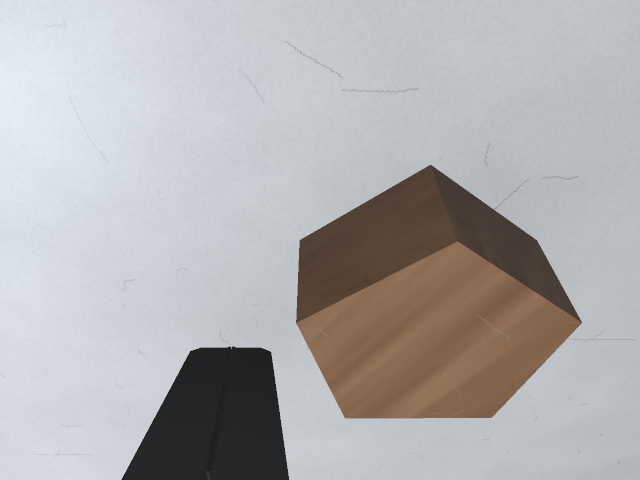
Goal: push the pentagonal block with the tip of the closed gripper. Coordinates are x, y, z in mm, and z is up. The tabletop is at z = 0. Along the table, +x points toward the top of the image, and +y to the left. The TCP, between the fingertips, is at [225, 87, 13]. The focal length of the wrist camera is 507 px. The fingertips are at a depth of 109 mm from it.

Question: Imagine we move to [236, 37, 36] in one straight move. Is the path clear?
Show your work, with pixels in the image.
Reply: Path of the gripper's tip: [232, 352] to [506, 417]
Height above the table: 13 mm to 36 mm
After 12 mm, a finger hits the pentagonal block at [324, 378].
Answer: No.
